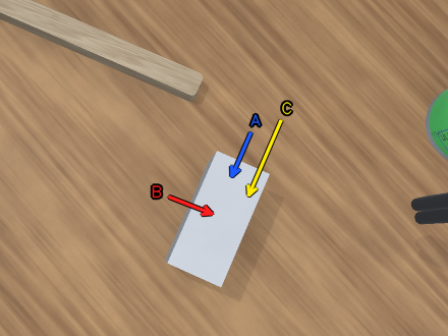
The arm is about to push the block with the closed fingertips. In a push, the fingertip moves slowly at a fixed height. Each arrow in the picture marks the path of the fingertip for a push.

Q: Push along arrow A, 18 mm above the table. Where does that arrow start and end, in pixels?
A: From [250, 133] to [232, 175]

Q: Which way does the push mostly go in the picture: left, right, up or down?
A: down

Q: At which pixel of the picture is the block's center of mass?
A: [213, 219]

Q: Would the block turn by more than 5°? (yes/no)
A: no
